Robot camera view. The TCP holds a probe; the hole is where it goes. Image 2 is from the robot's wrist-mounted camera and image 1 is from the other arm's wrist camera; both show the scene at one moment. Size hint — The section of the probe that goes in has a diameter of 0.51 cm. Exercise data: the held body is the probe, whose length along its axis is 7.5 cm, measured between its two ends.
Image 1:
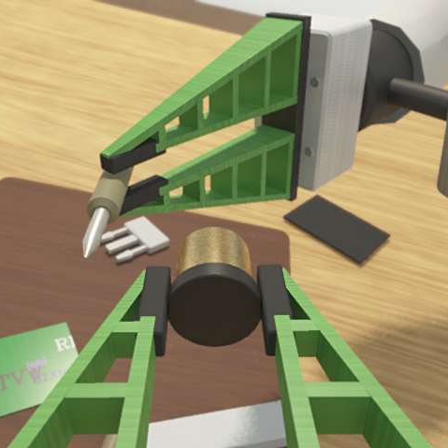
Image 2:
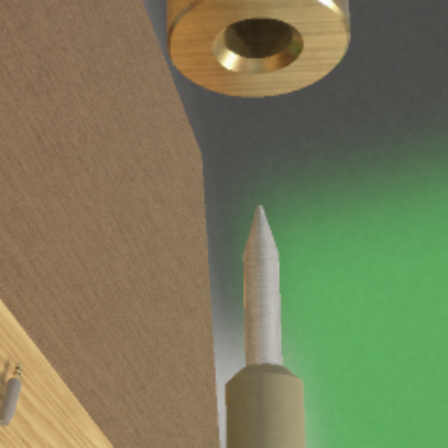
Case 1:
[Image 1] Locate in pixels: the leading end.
[85, 258]
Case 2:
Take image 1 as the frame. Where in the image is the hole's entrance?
[213, 256]
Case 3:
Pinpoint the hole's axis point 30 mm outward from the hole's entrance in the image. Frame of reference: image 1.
[212, 205]
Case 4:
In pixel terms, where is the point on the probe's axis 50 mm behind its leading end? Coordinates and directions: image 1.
[114, 180]
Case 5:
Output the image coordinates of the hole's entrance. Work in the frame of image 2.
[257, 47]
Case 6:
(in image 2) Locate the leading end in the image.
[259, 206]
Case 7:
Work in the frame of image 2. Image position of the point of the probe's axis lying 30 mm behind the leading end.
[264, 405]
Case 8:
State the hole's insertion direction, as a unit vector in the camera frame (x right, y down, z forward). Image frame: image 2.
[-0.01, -0.97, 0.25]
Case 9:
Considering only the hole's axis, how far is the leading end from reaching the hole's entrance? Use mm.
0.6 mm
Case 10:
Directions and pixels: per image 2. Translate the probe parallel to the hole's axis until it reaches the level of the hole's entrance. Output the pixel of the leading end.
[259, 202]
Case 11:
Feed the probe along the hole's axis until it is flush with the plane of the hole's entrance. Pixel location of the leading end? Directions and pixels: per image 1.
[85, 259]
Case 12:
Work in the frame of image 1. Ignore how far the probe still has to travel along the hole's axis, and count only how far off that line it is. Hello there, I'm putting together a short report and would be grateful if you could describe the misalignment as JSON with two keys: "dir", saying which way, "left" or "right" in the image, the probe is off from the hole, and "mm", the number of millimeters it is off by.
{"dir": "left", "mm": 35.9}
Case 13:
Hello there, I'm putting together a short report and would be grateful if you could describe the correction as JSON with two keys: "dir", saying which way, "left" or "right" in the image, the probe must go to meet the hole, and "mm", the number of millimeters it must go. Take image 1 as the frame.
{"dir": "right", "mm": 35.9}
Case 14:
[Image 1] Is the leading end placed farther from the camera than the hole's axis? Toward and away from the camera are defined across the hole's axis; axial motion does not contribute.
Yes
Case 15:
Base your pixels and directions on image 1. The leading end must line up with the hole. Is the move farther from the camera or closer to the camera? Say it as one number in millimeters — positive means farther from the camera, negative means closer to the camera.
-8.4
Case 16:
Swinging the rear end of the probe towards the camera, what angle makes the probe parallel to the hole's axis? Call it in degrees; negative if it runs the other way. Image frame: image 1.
0
